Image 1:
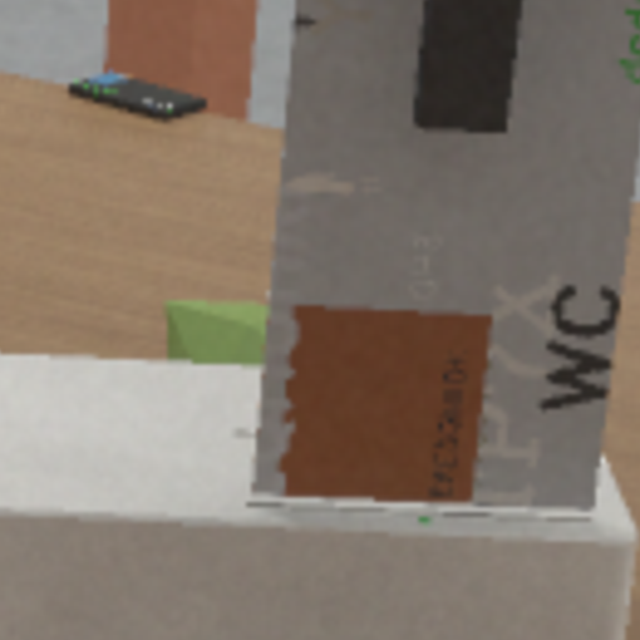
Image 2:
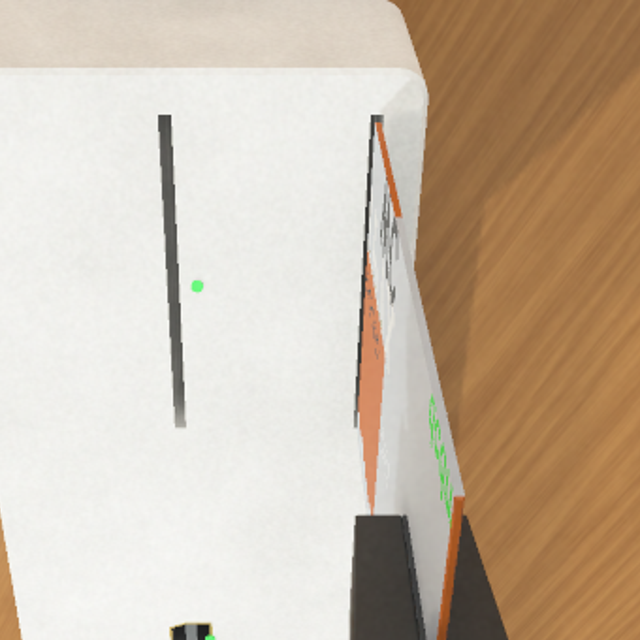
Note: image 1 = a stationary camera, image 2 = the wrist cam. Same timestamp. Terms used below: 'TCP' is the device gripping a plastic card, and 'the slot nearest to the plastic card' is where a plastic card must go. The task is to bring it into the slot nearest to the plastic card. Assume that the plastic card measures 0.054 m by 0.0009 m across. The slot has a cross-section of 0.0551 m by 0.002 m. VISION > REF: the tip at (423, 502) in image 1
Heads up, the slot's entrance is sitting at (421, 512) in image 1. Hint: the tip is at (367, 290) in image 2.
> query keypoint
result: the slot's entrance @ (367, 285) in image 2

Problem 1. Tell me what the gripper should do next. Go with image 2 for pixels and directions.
It's lined up and straight, so slide it straight in.
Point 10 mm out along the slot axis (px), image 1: (427, 452)
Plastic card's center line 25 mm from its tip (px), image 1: (439, 352)
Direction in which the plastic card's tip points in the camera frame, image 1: [-0.08, 0.92, 0.39]
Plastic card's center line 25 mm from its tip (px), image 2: (381, 376)
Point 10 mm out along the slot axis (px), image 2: (372, 317)
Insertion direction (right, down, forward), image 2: [0.00, -0.59, 0.81]
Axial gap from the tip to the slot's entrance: 1.6 mm
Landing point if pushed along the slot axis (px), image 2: (367, 285)
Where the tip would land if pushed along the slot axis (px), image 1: (422, 512)
